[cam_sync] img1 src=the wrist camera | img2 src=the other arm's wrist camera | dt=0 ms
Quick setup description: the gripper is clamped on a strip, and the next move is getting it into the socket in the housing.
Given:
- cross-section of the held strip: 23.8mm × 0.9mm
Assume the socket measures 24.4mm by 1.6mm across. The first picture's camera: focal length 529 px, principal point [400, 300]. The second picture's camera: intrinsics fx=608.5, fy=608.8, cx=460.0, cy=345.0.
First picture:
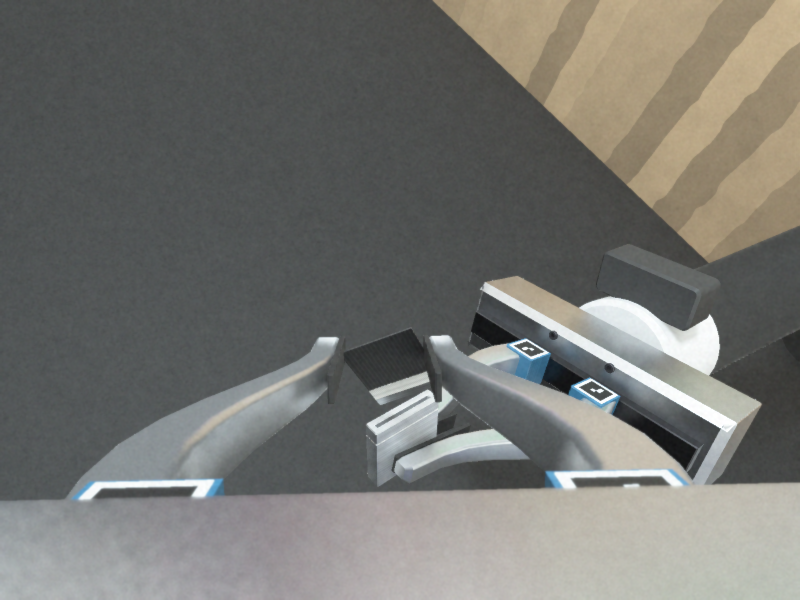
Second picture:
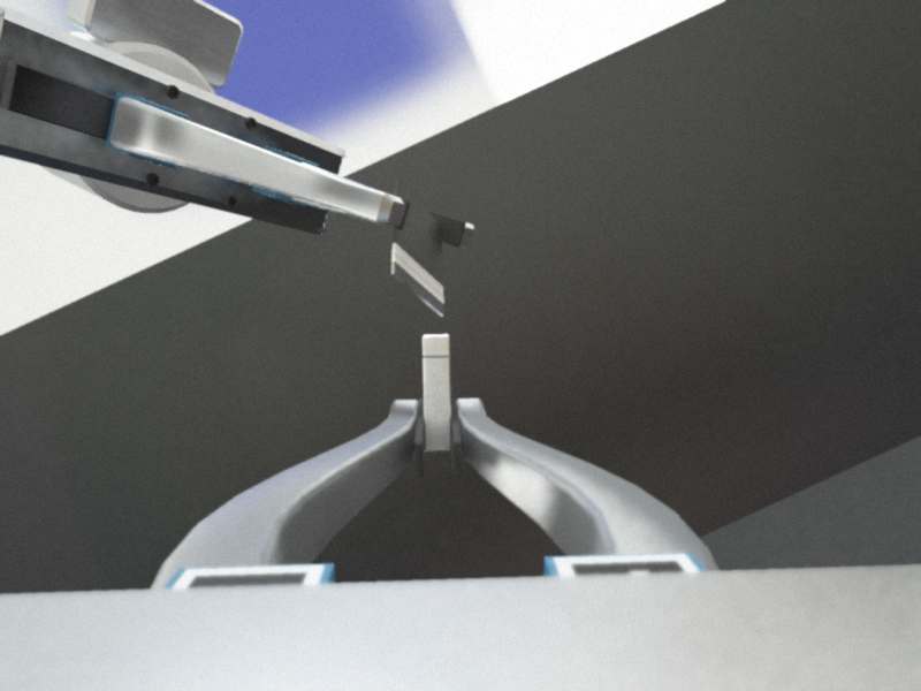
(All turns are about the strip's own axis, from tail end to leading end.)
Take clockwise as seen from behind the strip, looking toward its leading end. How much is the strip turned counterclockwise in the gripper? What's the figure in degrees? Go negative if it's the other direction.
+7
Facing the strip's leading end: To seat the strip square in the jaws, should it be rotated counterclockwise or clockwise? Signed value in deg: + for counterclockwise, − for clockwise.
+7
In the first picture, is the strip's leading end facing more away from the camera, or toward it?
away
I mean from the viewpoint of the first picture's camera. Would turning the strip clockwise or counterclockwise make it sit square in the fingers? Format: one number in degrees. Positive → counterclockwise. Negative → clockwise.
-7
